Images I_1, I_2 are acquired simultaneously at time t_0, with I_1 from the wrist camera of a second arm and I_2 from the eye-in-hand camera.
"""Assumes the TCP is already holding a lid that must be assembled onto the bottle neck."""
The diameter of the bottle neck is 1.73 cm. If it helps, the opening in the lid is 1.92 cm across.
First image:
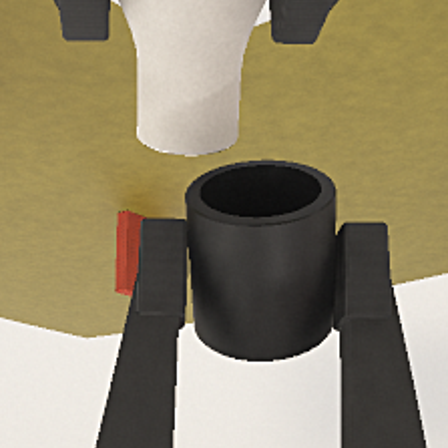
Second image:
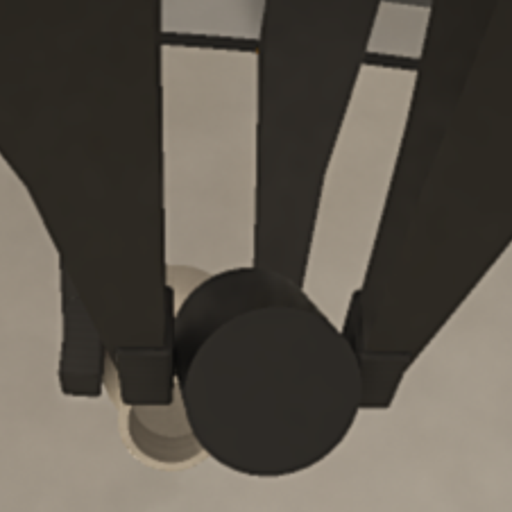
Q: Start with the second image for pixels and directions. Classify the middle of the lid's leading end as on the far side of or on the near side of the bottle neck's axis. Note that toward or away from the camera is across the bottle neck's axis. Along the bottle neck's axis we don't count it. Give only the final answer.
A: Near side

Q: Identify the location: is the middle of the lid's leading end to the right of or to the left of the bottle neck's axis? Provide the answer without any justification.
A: Right

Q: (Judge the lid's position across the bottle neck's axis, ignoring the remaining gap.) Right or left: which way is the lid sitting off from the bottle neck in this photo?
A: right

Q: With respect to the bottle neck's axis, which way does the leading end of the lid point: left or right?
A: Left

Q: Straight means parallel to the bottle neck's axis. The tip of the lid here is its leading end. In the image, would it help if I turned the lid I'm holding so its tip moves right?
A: Yes
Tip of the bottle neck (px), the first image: x=187, y=136
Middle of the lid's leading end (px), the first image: x=260, y=189
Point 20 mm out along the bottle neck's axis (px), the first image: x=183, y=239
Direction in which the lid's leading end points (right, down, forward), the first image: [-0.09, -0.96, -0.26]
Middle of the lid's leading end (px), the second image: x=245, y=341
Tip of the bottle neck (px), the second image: x=170, y=423
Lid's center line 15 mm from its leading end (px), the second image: x=261, y=371
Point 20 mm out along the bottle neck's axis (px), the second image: x=167, y=473
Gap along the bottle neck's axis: 3 mm
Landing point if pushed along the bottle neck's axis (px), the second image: x=244, y=336
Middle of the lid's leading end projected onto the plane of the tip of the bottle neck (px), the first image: x=261, y=173
